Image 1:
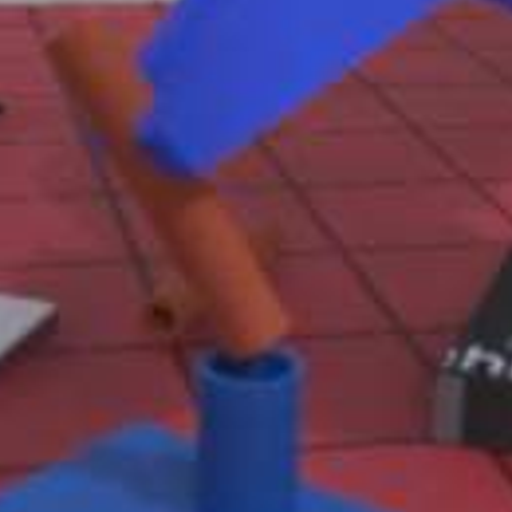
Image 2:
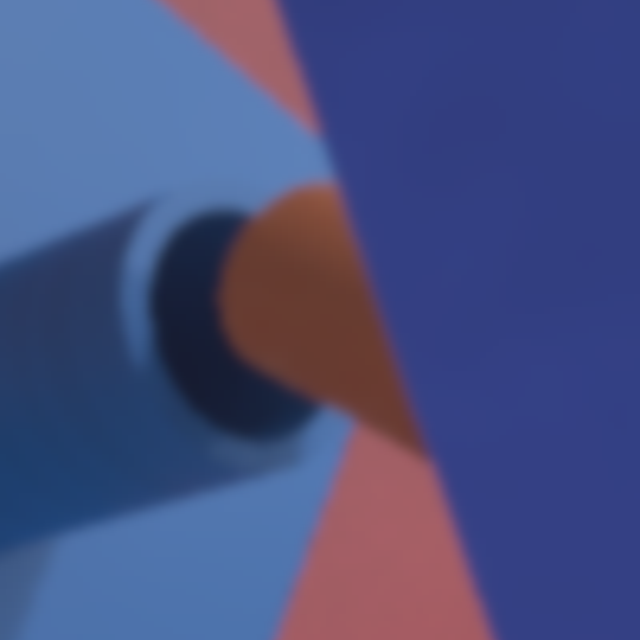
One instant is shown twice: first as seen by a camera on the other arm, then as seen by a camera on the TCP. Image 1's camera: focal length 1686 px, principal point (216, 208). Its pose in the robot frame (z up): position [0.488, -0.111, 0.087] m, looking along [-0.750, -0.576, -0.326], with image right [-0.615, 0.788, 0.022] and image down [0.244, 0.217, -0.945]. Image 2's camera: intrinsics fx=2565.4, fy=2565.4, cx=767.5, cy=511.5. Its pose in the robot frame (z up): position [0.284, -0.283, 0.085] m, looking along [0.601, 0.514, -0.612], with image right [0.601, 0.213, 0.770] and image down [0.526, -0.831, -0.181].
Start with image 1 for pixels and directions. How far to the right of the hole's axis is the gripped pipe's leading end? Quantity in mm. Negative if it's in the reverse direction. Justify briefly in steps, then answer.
Tip at (261, 339), hole at (250, 364)
Gap along the axis ≈ 3.7 mm
Pushed straight in, it lands at (260, 366)
Its miss has a component of 9.7 px to the right
Scale that way ≈ 8.05 px/mm
Offset = 9.7 / 8.05 = 1.2 mm
=> 1.2
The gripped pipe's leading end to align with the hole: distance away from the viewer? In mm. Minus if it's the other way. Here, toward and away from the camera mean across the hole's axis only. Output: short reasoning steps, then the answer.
Image 1: tip at (261, 339), hole at (250, 364)
Image 2: tip at (306, 278), hole at (246, 325)
Let g be the gap along the axis, d the offset away from image 1's camera, and s the offset to the right in image 1
s ≈ 1.2 mm
In image 1 it looks 3.1 mm out along the axis: 0.91 g + 0.41 d = 3.1
In image 2 it looks 3.1 mm out along the axis: 0.67 g - 0.72 d + 0.18 s = 3.1
Solving: g = 3.7 mm, d = -0.6 mm
=> 0.6
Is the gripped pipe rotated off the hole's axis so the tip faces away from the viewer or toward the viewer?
Toward
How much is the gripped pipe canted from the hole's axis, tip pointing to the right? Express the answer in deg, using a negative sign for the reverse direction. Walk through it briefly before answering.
Tip at (261, 339)
30 mm back along its center line: (136, 132)
If it were straight, that would be at (268, 104)
The difference has a component of 133.0 px to the left
At about 8.42 px/mm, that's 133.0 / 8.42 = 15.8 mm
Its tail end leans asin(15.8 / 30) = 32° that way, so its tip points to the right
=> 32
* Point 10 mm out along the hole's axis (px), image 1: (252, 289)
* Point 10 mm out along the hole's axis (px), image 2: (402, 270)
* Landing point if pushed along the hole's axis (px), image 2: (251, 298)
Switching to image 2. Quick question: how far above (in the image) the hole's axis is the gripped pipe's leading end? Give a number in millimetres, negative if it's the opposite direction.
1.0
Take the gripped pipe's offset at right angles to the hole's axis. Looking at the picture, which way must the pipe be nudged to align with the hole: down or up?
Down
